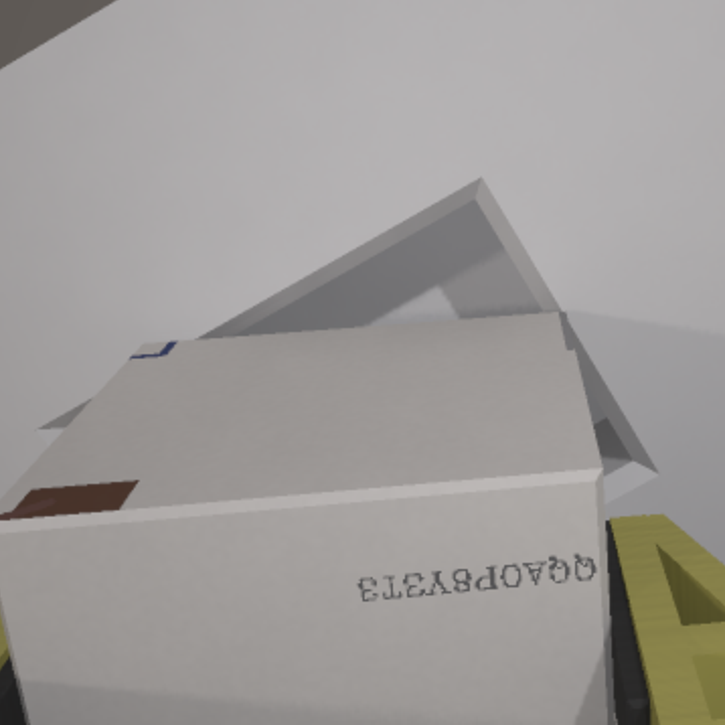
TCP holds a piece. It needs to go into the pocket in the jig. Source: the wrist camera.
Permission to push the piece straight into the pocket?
Not yet. Turn the piece 26.1° counterclockwise, as seen from its rear end. Then slide it straight in.
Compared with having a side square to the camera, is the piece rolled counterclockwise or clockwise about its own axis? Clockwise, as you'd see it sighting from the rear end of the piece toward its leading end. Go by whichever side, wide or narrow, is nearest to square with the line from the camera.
Counterclockwise
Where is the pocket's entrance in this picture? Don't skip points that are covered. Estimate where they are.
(358, 453)
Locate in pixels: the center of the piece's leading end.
(372, 450)
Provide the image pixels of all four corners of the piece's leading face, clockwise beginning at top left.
(152, 346), (559, 315), (573, 544), (192, 580)
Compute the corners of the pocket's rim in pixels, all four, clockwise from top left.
(63, 435), (474, 203), (635, 469), (254, 676)
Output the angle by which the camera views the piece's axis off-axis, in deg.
27.5°
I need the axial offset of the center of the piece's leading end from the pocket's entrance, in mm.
0.2 mm
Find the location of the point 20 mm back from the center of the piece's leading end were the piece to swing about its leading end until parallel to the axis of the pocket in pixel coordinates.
(347, 555)
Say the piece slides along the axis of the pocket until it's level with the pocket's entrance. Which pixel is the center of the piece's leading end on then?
(372, 449)
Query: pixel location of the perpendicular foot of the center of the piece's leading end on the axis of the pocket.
(358, 453)
